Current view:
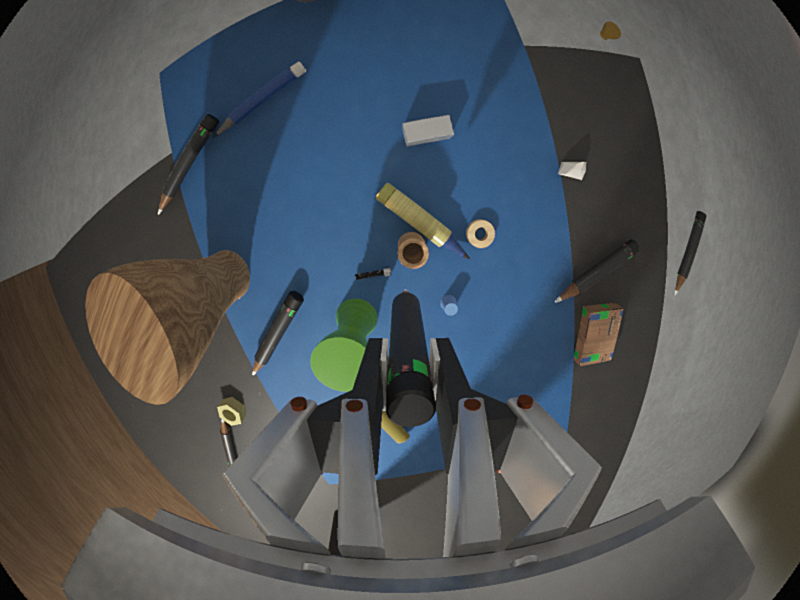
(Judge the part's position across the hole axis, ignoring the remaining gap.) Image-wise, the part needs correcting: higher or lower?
Higher

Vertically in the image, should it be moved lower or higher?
Higher

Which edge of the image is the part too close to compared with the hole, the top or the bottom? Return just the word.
bottom

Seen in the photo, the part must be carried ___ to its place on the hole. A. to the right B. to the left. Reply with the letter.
A
